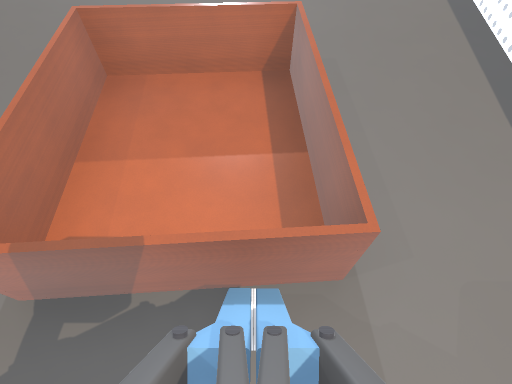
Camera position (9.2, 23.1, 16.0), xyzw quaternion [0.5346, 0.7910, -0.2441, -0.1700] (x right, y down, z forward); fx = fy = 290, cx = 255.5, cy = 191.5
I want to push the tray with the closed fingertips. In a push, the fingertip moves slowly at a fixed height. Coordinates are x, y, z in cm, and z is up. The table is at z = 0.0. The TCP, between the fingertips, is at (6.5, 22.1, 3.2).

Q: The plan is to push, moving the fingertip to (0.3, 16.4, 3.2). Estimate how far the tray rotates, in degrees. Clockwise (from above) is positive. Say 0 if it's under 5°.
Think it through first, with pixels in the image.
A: The push goes from (253, 308) to (202, 163).
In the image, it goes mostly up.
The center of mass is at (189, 133). Projected to the push's height, it's at (186, 119).
The push's line passes through the center of mass.
Pushing up, through the center of mass, slides it with almost no turn.
Answer: 0

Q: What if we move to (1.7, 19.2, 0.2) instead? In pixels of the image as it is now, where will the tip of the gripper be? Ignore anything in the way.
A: (239, 225)

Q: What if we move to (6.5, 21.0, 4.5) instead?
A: (228, 289)

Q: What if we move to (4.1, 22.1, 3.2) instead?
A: (272, 257)

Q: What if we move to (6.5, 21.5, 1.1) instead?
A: (243, 314)
